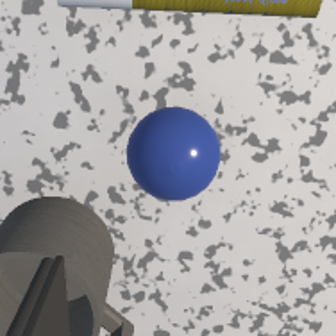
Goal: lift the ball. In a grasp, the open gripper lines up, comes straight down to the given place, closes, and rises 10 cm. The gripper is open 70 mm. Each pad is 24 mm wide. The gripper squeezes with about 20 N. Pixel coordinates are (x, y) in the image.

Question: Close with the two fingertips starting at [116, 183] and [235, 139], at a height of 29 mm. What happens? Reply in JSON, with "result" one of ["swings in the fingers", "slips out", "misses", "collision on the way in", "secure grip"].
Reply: {"result": "secure grip"}
